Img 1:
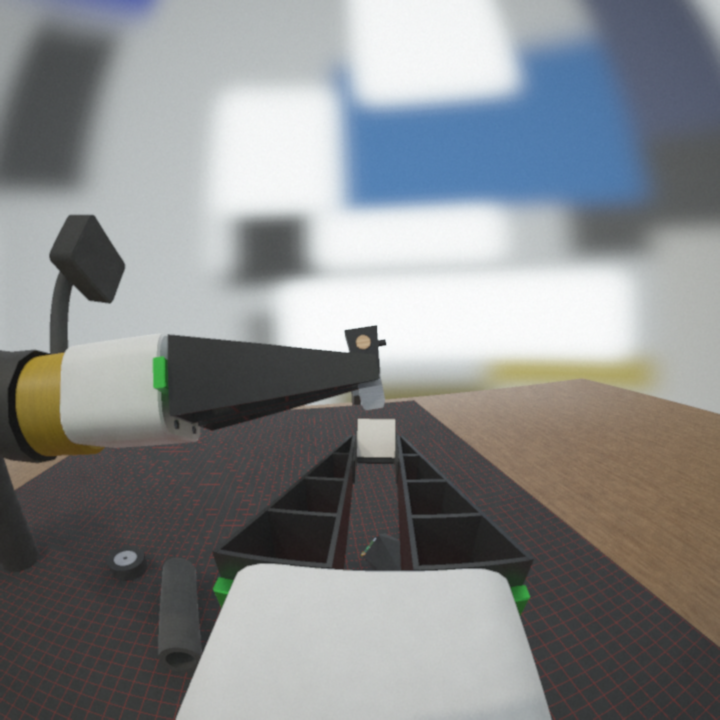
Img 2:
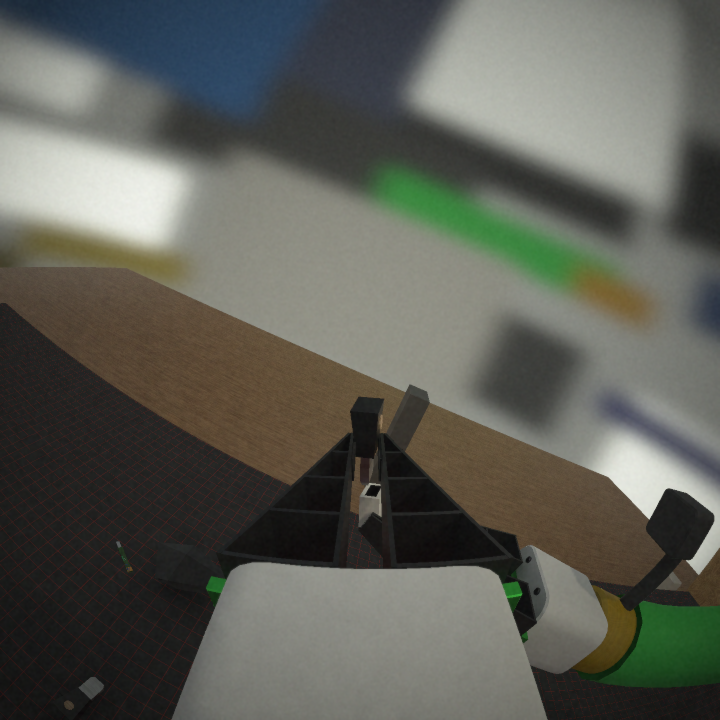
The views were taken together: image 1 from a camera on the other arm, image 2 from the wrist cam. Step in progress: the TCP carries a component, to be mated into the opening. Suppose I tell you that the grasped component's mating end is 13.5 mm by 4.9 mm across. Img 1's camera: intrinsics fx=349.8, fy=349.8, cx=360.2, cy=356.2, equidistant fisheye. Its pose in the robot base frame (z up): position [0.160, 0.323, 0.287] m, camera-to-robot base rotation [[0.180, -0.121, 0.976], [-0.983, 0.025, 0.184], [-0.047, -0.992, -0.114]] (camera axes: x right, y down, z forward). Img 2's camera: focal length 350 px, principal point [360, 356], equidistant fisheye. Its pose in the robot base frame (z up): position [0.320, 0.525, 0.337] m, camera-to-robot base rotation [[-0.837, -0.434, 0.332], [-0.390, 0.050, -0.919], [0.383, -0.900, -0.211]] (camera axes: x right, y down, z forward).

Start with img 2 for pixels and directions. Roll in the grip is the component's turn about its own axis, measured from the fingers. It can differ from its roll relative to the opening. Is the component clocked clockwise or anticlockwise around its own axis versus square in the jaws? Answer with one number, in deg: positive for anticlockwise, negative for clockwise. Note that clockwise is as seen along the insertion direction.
-10

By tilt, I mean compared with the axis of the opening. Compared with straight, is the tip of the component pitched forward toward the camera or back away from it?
The tip is pitched back away from the camera.

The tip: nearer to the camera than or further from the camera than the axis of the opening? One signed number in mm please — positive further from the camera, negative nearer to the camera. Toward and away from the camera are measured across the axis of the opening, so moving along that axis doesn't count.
-1

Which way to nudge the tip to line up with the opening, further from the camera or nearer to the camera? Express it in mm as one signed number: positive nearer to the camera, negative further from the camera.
-1

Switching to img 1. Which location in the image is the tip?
[374, 409]

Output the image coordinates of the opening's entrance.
[376, 420]

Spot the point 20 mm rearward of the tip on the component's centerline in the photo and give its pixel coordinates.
[368, 375]

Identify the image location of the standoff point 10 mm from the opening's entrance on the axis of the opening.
[376, 402]

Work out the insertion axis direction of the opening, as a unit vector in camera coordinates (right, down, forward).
[-0.03, 0.96, -0.28]

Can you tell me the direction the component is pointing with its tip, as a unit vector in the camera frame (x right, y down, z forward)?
[0.17, 0.95, -0.25]

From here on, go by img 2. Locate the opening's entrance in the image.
[373, 490]

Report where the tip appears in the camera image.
[366, 480]

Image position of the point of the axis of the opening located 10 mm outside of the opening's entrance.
[374, 475]

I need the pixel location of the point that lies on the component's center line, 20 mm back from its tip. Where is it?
[367, 450]

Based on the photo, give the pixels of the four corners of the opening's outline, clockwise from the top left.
[370, 484], [381, 486], [376, 496], [364, 495]

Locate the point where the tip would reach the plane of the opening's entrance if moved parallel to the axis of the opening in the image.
[366, 490]

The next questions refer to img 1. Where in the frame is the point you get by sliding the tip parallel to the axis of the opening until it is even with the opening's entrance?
[374, 421]

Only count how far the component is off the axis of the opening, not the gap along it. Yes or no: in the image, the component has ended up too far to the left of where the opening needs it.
Yes

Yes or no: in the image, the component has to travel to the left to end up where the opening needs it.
No
